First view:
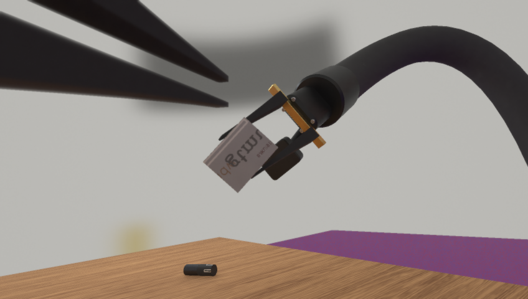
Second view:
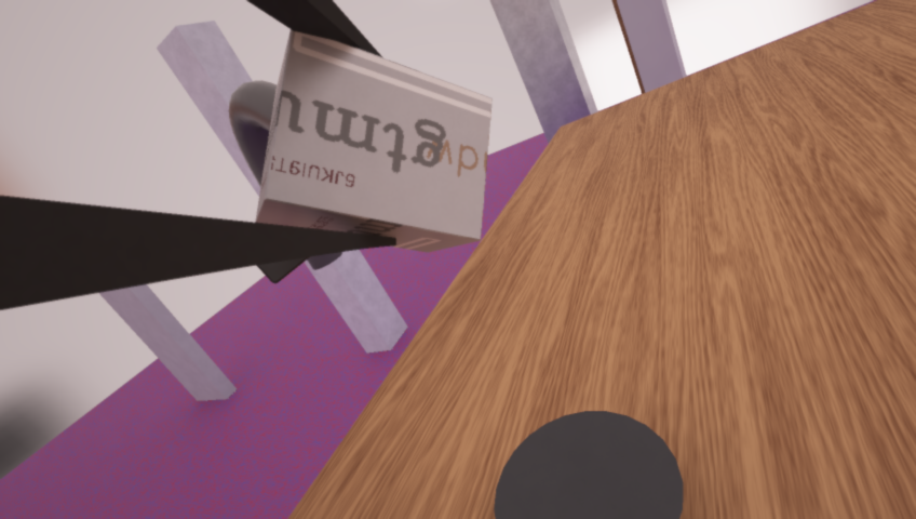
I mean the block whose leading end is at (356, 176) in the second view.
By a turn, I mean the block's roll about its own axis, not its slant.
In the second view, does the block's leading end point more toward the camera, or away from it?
Away
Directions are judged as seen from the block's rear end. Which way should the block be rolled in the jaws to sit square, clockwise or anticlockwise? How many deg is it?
Anticlockwise, 8°
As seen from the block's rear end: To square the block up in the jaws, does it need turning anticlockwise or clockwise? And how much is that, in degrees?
Anticlockwise, 8°
